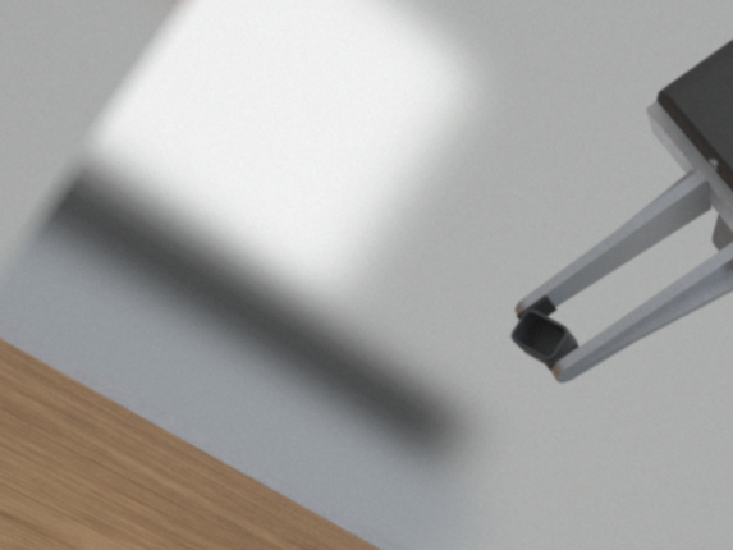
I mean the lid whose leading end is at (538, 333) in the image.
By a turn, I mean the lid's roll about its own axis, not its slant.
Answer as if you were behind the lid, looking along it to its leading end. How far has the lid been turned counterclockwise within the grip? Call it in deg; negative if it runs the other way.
-27
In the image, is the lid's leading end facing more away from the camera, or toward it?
toward
